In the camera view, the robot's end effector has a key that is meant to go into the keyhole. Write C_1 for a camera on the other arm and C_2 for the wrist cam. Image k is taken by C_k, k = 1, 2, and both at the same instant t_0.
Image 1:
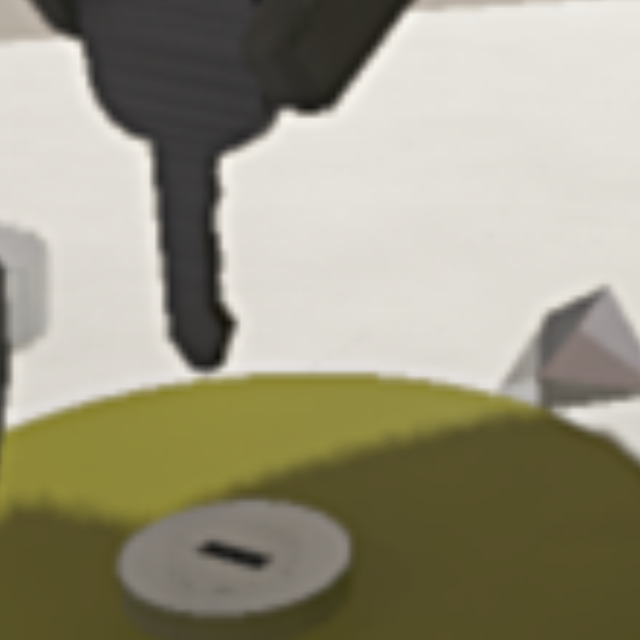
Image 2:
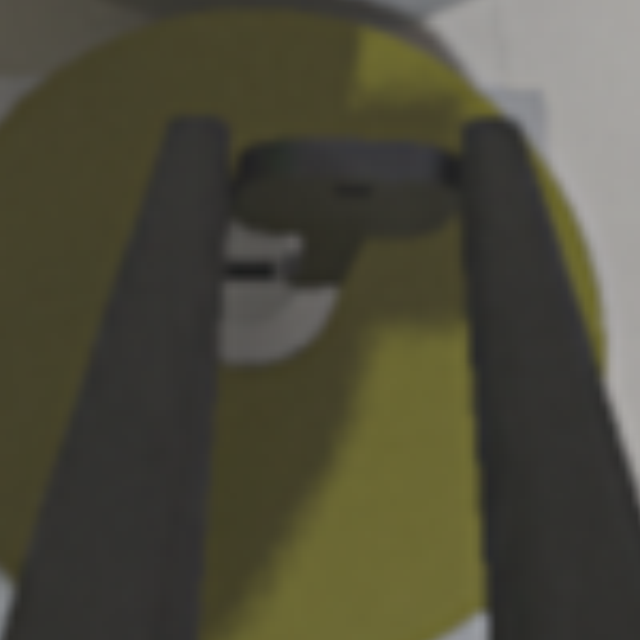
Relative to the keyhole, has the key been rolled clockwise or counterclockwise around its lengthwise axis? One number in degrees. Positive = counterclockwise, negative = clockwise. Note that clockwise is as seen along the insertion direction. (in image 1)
-2
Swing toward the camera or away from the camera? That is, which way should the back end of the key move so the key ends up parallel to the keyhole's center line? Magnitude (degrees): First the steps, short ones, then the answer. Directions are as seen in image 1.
If it were straight, the key would be seen about 65° from end-on
It's seen about 65° from end-on
Its back end leans 65 - 65 = 0°
So: 0 deg
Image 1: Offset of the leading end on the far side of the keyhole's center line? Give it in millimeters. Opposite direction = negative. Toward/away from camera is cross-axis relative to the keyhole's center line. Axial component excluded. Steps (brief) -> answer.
Image 1: leading end at (207, 368), keyhole at (234, 555)
Image 2: leading end at (305, 279), keyhole at (245, 271)
Let g be the gap along the axis, d the offset away from image 1's camera, and s the offset to the right in image 1
s ≈ -1.1 mm
In image 1 it looks 19.1 mm out along the axis: 0.88 g + 0.48 d = 19.1
In image 2 it looks 7.0 mm across the axis (right is positive): 0.83 d - 0.56 s = 7.0
Solving: g = 17.5 mm, d = 7.7 mm
So: 7.7
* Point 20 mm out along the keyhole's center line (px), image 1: (219, 376)
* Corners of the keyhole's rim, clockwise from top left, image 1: (193, 552), (210, 540), (275, 558), (259, 570)
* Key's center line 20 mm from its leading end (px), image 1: (191, 184)
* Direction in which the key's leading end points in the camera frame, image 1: [0.06, 0.92, 0.39]
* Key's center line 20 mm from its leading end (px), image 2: (326, 233)
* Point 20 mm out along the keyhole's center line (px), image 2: (258, 228)
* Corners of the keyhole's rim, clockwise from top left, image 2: (212, 259), (277, 260), (277, 283), (213, 282)
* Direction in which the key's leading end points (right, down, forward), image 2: [-0.14, 0.32, 0.94]
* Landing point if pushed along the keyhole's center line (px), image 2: (290, 313)
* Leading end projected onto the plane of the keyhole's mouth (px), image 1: (221, 520)
